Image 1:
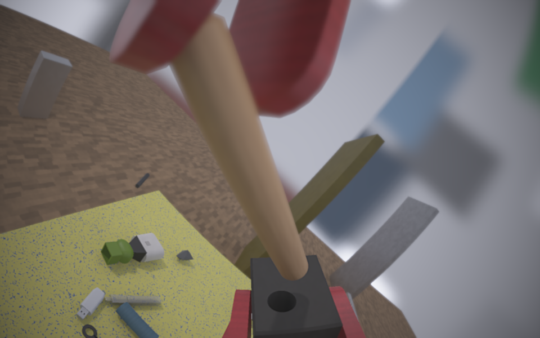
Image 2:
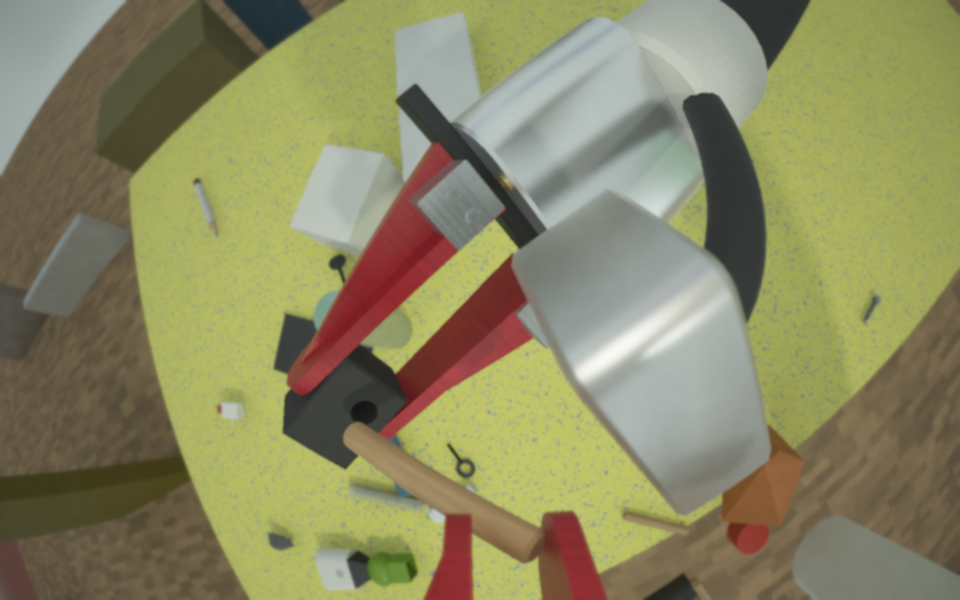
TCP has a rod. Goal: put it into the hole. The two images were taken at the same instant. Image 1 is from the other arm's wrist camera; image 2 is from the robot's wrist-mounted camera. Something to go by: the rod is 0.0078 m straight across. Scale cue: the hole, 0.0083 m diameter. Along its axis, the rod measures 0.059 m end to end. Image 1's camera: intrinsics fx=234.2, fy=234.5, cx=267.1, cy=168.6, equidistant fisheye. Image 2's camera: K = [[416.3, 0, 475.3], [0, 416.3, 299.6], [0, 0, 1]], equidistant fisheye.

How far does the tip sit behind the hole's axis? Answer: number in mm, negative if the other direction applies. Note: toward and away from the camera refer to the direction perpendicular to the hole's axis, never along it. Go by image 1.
4
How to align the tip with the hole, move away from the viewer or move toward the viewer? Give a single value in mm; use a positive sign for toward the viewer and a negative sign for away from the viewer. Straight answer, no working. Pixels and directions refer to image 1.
4
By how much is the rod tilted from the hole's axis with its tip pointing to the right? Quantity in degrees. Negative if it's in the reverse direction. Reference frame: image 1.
14
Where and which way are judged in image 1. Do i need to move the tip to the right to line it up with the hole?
no
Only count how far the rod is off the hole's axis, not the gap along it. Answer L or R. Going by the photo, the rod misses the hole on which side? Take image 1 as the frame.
R
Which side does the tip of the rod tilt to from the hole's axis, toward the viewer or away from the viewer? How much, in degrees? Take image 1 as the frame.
away, 24 deg
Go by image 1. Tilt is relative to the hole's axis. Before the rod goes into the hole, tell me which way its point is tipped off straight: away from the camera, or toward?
Away
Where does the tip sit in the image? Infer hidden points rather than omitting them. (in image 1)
(294, 268)
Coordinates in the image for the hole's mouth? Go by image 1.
(281, 301)
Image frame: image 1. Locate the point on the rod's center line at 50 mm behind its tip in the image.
(216, 90)
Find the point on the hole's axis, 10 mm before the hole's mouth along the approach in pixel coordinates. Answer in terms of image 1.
(284, 277)
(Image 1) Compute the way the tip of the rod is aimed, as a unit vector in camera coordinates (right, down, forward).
[0.27, 0.73, 0.63]
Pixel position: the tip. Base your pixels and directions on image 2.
(353, 433)
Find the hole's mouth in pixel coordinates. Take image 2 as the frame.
(364, 413)
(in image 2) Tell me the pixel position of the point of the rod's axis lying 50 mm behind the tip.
(499, 528)
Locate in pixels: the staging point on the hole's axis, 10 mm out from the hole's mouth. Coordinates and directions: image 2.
(369, 431)
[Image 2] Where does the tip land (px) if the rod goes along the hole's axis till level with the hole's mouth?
(349, 415)
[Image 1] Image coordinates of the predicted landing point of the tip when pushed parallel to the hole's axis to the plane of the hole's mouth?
(291, 291)
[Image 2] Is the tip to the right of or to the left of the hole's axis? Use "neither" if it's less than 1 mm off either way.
left
